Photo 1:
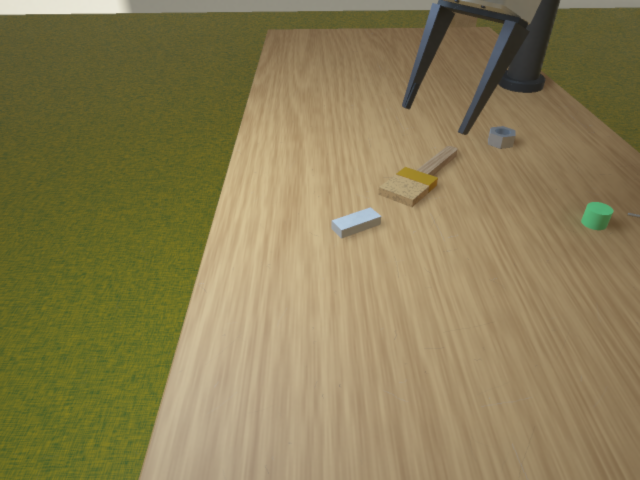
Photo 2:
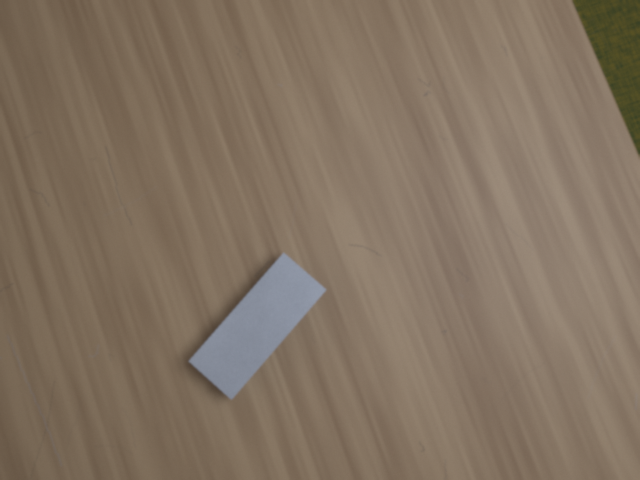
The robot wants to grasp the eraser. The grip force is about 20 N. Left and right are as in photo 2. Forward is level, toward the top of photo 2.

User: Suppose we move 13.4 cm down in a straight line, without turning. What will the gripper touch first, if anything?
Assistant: The paintbrush
